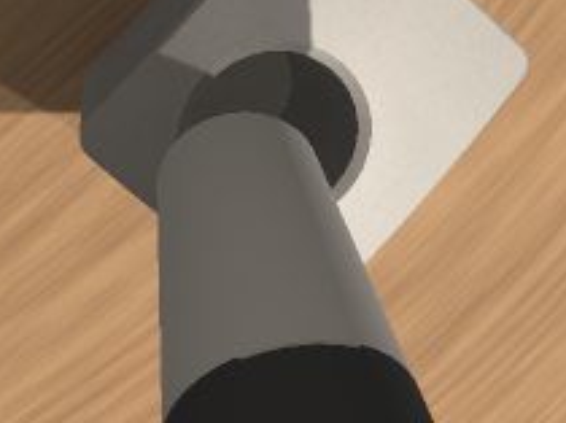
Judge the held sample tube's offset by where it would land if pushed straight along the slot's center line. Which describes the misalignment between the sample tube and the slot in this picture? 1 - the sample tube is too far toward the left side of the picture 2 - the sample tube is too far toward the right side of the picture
1
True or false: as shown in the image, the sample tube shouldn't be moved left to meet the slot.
True
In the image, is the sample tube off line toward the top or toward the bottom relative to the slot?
Toward the bottom
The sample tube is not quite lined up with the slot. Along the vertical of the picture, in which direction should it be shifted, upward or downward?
Upward
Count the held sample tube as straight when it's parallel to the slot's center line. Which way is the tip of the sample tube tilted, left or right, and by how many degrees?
Right, 3 degrees
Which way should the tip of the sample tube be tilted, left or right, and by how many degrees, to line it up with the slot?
Left, 3 degrees
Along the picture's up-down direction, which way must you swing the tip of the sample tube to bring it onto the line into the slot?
Downward
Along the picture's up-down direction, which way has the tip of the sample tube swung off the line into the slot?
Upward
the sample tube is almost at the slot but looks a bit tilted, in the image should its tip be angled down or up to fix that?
its tip should be angled down.
